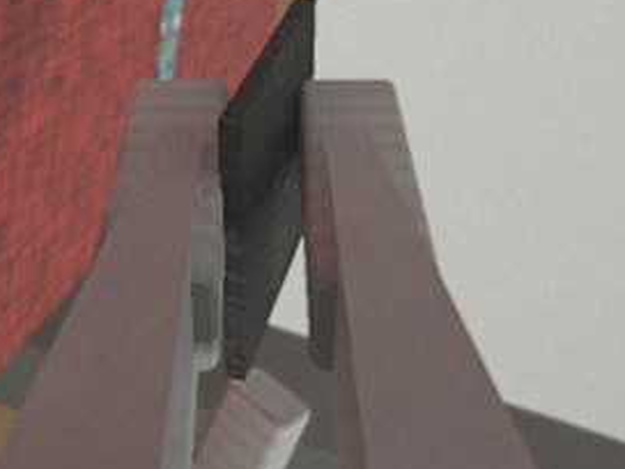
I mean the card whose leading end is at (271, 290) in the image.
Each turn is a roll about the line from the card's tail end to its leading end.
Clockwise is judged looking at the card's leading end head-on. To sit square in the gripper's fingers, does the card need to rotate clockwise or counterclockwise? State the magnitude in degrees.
Clockwise, 18.5°
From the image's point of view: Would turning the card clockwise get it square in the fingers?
No
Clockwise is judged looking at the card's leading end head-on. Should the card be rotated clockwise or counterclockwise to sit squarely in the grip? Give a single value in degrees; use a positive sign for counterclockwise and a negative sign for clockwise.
-18.5
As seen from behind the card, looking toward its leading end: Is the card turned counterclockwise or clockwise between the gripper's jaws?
Clockwise
